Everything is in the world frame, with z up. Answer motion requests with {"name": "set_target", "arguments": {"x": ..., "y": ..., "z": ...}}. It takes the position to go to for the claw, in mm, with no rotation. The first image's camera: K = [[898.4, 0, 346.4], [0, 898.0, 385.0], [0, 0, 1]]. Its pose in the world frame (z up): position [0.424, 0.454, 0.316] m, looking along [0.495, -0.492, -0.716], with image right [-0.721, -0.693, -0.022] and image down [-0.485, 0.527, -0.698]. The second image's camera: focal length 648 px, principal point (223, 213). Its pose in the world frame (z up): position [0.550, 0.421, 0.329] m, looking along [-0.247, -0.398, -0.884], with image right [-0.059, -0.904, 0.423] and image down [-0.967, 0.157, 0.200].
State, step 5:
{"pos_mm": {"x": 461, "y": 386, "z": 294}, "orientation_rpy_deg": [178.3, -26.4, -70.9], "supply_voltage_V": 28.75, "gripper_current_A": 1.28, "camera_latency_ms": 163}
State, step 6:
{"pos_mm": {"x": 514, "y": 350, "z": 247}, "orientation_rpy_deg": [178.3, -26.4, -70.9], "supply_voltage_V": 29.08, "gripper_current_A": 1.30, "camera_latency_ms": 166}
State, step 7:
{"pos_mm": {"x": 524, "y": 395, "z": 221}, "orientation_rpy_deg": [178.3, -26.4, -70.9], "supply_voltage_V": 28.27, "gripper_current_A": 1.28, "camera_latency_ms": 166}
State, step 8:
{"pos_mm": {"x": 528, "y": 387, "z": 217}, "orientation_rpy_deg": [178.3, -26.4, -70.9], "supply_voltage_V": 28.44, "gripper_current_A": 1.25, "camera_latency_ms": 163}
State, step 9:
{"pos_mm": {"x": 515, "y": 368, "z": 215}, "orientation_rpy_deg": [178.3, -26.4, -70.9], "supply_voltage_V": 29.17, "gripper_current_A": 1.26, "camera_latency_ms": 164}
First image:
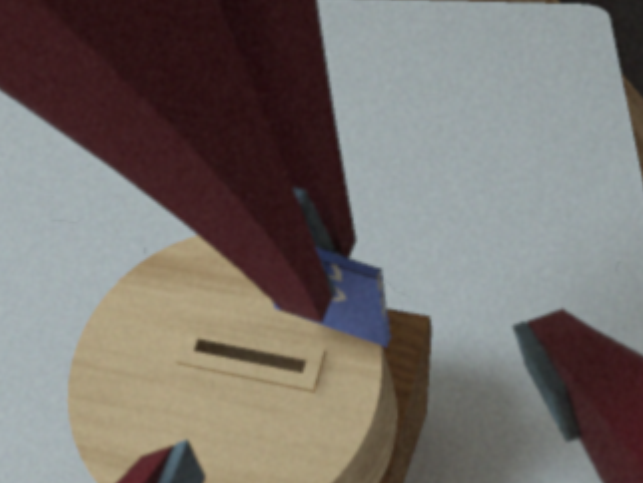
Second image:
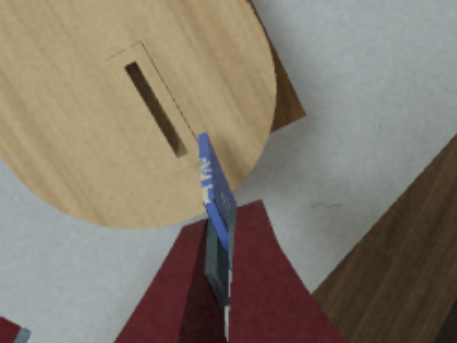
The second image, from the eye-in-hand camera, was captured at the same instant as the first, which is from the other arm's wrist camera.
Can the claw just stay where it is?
{"name": "set_target", "arguments": {"x": 515, "y": 368, "z": 215}}
